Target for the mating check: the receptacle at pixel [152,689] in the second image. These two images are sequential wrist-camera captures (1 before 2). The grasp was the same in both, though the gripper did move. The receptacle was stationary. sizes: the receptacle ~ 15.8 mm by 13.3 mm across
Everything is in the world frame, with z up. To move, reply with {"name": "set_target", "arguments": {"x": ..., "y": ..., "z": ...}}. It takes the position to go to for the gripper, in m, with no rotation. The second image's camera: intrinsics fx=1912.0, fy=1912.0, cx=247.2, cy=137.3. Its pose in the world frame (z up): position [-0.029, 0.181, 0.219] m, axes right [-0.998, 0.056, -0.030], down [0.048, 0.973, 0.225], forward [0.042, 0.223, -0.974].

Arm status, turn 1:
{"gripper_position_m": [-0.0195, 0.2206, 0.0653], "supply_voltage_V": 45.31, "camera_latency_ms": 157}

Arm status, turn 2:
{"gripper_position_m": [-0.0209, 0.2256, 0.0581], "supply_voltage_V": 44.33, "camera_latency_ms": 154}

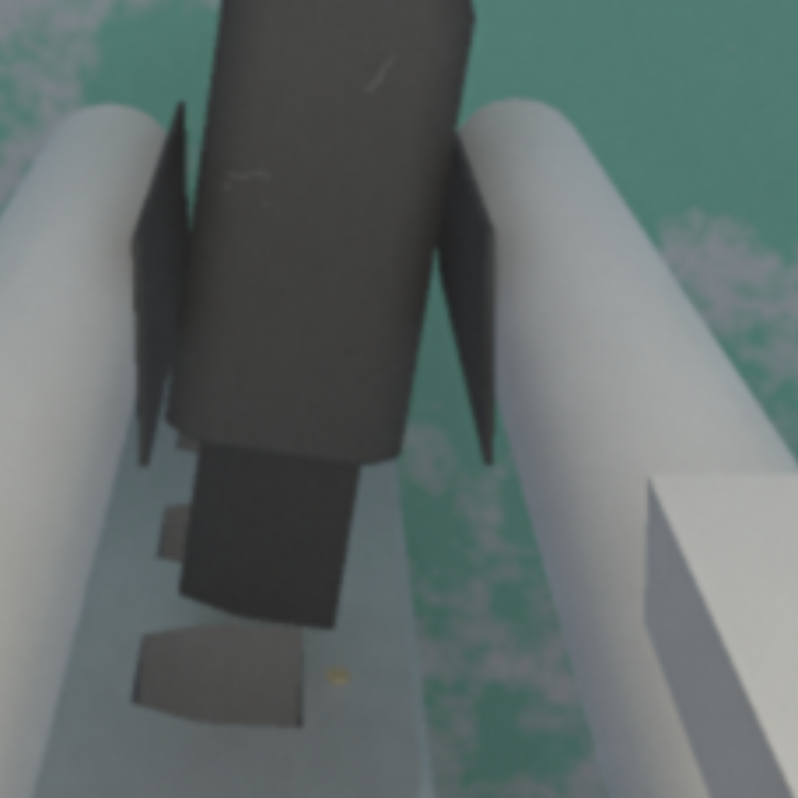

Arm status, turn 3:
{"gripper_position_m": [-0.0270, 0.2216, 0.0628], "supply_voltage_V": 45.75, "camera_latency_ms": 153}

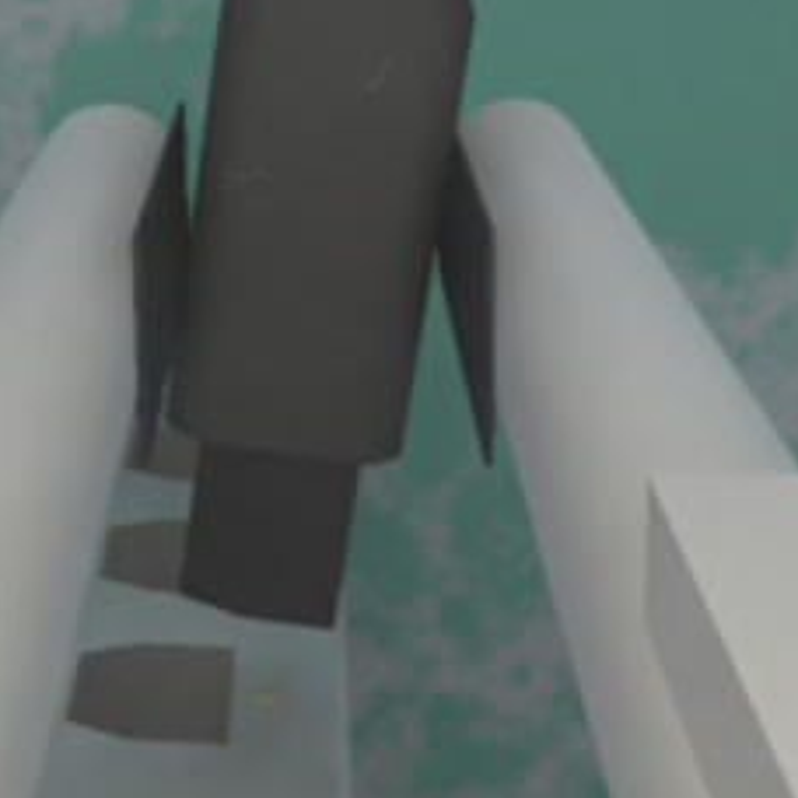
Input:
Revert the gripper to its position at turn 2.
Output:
{"name": "set_target", "arguments": {"x": -0.0209, "y": 0.2256, "z": 0.0581}}
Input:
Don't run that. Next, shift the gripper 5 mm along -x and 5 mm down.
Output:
{"name": "set_target", "arguments": {"x": -0.0320, "y": 0.2216, "z": 0.0578}}
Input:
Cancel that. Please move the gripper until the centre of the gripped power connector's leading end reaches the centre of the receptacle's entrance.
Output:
{"name": "set_target", "arguments": {"x": -0.0180, "y": 0.2290, "z": 0.0677}}
